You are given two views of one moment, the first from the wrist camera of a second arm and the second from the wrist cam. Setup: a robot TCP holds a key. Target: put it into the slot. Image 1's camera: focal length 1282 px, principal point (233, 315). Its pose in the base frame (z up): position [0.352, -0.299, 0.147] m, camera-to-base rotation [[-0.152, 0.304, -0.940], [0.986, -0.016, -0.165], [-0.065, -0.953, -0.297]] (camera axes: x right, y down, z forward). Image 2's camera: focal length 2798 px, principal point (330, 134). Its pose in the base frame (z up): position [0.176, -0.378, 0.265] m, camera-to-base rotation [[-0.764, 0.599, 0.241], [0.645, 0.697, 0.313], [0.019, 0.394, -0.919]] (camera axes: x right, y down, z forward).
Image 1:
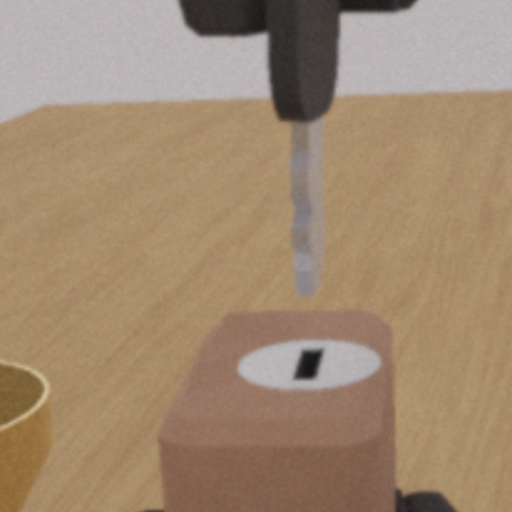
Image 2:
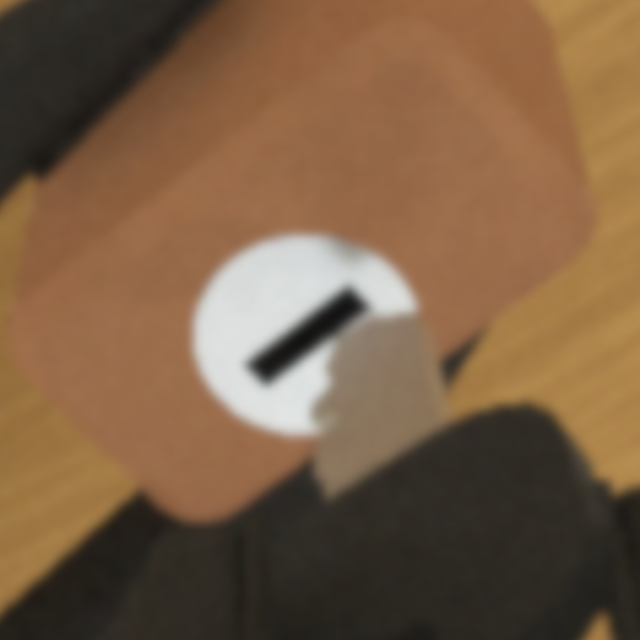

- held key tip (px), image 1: (307, 292)
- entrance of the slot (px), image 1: (308, 364)
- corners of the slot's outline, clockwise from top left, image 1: (301, 349), (324, 348), (316, 380), (292, 380)
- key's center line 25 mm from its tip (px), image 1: (306, 49)
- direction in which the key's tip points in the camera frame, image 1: [0.02, 0.96, 0.27]
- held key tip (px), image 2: (361, 336)
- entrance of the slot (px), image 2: (307, 336)
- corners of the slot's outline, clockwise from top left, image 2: (240, 364), (349, 281), (374, 307), (265, 389)
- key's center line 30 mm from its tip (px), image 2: (408, 600)
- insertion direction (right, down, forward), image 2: [-0.02, -0.40, 0.92]
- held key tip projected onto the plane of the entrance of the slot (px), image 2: (359, 291)
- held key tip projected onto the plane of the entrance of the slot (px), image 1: (310, 349)

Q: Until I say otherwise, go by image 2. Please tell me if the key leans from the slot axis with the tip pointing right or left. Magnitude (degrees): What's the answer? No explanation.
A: left, 3.2 degrees

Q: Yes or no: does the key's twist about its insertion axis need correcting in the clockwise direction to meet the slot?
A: No

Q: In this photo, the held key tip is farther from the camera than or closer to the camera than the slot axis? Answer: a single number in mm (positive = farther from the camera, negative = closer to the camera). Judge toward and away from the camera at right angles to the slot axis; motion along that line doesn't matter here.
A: -3

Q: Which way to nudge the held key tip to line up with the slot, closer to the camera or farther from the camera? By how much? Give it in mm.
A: farther, 3 mm
